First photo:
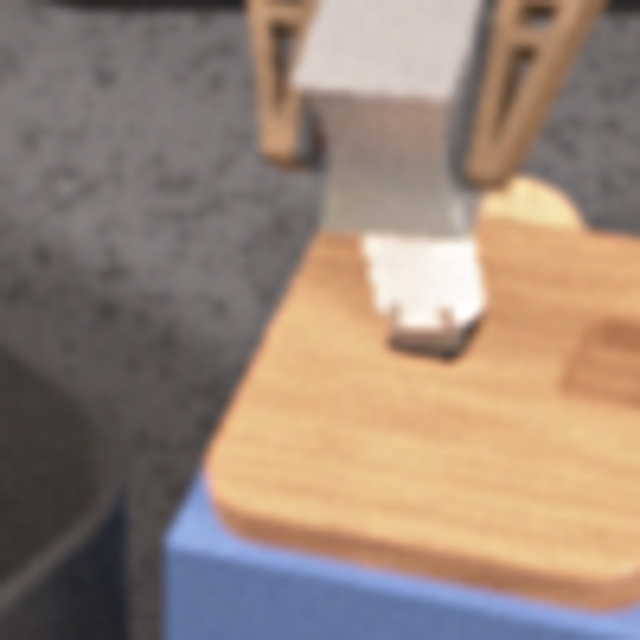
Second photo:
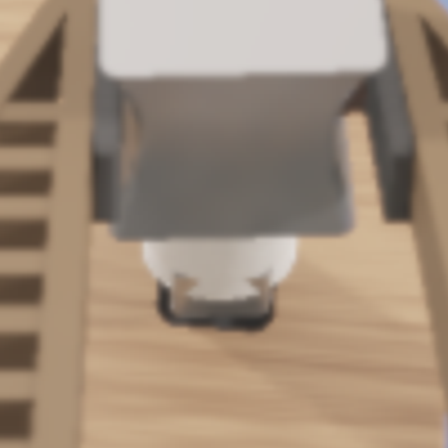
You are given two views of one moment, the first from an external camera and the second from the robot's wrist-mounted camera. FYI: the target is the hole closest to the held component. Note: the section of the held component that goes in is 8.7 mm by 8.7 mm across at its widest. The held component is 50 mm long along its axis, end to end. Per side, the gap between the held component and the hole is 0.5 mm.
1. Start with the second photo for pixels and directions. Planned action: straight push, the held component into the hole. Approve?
No. Turn the held component 6° clockwise, as seen from its tail end. Then slide it straight in.

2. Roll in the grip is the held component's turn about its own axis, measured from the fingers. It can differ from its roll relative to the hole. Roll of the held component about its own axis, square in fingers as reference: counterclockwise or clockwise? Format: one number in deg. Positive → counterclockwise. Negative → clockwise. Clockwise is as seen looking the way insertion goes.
2

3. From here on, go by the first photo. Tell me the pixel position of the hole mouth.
[434, 329]

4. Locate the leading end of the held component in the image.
[434, 326]

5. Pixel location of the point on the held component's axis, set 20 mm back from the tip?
[416, 214]

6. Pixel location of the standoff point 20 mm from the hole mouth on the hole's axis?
[416, 216]

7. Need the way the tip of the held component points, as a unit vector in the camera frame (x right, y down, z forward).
[0.14, 0.68, 0.72]

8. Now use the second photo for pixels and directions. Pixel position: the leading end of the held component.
[218, 272]

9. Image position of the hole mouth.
[217, 274]

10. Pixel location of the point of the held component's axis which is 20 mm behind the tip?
[224, 163]

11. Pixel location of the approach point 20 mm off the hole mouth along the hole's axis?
[224, 165]

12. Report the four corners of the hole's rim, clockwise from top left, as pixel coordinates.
[167, 220], [275, 228], [270, 330], [158, 321]

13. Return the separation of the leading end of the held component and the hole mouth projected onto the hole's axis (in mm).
0.4

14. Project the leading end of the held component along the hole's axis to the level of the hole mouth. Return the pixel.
[218, 274]

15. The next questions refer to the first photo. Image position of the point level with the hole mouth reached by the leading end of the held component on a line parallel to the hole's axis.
[434, 328]
